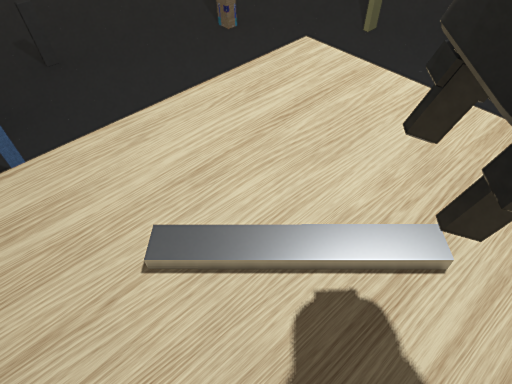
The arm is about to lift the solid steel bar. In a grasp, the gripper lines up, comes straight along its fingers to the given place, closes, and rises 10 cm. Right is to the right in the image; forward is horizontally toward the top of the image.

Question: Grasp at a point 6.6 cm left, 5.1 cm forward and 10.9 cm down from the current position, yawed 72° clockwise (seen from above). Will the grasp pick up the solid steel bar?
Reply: No.
